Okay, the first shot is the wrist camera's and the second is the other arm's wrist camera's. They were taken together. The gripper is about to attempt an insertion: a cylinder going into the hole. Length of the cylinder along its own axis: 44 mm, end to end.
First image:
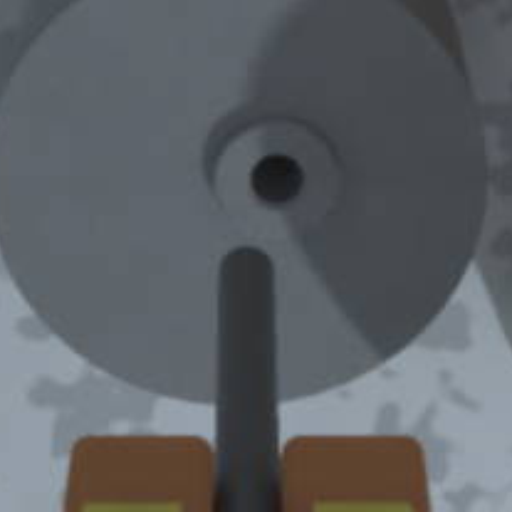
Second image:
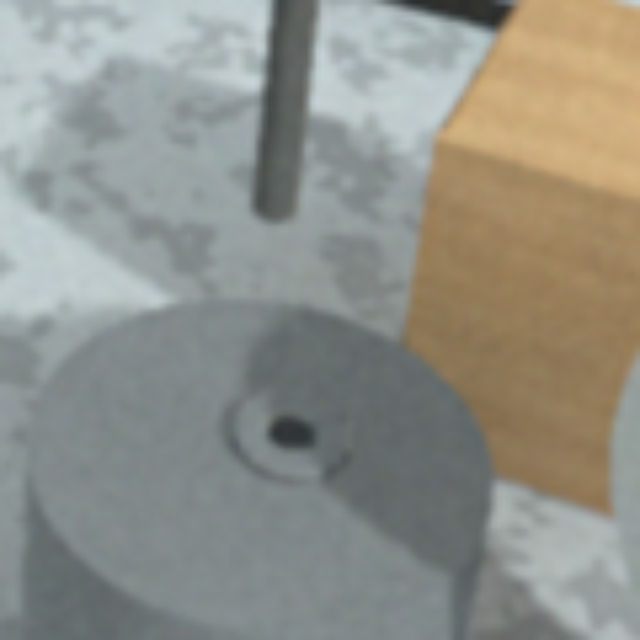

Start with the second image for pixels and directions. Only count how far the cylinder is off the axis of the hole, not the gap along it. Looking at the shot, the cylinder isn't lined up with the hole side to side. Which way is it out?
Left
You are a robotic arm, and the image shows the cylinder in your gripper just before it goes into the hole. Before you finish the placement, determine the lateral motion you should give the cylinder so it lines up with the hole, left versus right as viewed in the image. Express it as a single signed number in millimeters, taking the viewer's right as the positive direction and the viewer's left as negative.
+5 mm
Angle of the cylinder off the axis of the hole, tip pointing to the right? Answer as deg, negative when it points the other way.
0
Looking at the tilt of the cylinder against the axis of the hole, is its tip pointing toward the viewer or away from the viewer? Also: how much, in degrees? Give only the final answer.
1 degree toward
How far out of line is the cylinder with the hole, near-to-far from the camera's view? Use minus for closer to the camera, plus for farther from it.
+4 mm
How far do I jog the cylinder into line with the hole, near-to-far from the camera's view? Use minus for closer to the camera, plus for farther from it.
-4 mm
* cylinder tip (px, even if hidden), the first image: (246, 268)
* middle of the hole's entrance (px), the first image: (277, 181)
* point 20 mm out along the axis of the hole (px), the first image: (279, 274)
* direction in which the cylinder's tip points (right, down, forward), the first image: [0.00, -0.25, 0.97]
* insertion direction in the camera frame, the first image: [0.00, -0.27, 0.96]
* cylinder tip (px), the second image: (273, 212)
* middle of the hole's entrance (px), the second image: (292, 430)
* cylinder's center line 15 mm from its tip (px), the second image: (284, 105)
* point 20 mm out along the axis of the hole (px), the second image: (307, 303)
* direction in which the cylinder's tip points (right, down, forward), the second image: [0.01, 0.82, 0.57]
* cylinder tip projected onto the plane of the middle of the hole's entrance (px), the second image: (253, 399)
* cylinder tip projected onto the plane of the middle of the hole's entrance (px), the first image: (246, 132)
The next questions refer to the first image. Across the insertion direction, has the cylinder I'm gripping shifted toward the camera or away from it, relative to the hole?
It has shifted toward the camera.
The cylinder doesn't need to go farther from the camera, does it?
Yes, it does.
